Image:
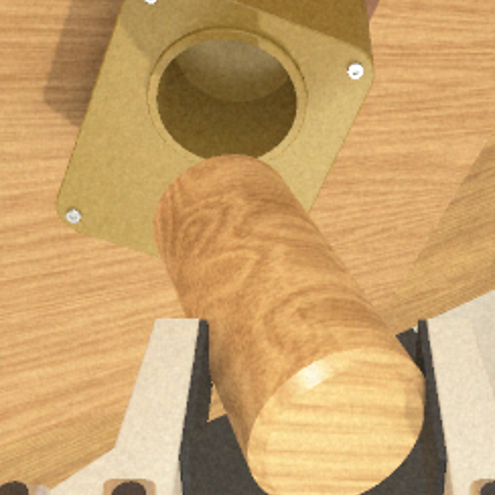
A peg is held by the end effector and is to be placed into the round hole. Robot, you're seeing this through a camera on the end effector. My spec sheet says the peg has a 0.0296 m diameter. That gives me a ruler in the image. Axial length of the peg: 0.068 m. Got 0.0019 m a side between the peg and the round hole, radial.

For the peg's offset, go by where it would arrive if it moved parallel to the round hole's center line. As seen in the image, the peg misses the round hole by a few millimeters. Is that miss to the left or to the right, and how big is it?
To the right, 2.4 mm

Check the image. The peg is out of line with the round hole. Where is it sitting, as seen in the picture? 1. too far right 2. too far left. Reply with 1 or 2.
1

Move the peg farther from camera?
No

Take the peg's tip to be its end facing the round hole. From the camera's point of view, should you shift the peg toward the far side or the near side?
The near side

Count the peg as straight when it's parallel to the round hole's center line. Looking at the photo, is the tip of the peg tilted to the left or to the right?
To the left.

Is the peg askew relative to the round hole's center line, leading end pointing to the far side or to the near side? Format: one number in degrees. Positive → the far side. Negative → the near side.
+7.0

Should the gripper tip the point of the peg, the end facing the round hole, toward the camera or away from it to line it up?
Toward the camera

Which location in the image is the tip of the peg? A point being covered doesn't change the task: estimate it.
(220, 213)

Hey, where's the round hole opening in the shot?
(226, 103)

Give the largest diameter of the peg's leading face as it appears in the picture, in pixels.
123 px

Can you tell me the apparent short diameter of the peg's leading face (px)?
100 px

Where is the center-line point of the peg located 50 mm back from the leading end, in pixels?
(304, 364)

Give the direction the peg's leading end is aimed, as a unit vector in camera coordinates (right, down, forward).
[-0.36, -0.41, 0.84]

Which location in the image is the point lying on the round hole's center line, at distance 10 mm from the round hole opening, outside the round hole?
(223, 124)

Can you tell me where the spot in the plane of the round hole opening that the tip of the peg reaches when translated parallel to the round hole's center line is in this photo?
(233, 128)

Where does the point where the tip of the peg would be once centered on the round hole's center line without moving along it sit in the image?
(213, 186)
